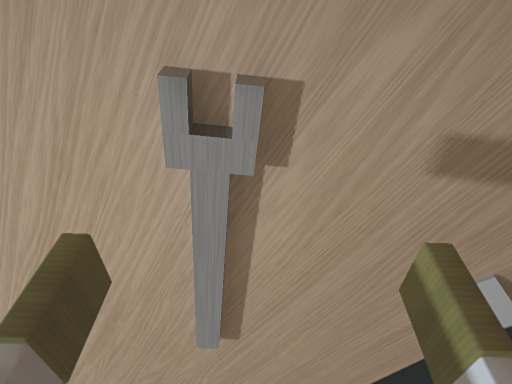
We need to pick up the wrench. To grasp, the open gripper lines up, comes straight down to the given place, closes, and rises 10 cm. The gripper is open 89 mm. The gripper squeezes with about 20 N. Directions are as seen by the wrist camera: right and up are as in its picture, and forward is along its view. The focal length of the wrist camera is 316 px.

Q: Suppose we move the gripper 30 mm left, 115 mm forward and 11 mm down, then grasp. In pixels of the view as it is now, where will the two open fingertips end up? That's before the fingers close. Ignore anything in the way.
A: (142, 239) and (277, 242)

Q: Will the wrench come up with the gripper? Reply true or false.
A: true
